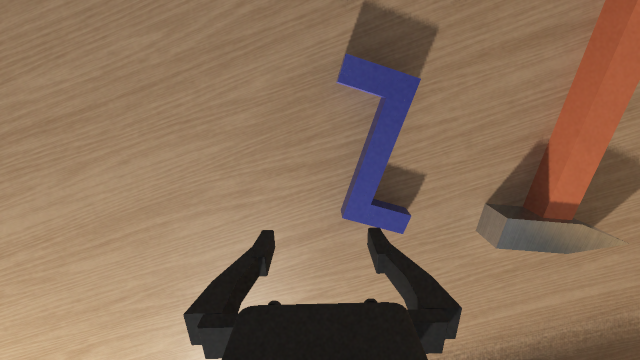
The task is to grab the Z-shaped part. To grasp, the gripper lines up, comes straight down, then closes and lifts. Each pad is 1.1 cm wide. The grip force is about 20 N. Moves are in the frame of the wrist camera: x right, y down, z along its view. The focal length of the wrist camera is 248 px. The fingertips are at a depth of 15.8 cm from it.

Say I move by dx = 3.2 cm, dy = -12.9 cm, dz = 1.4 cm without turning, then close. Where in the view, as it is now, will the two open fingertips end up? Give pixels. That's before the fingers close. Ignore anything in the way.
(325, 47) and (410, 45)

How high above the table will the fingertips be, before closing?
1.6 cm

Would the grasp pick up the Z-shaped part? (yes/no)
no

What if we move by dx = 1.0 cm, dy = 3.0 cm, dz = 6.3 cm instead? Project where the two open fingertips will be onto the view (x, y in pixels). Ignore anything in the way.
(299, 256) and (365, 254)

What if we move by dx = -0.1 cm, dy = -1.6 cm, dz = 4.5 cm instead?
(283, 206) and (355, 204)

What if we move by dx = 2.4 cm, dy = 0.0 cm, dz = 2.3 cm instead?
(313, 231) and (394, 229)
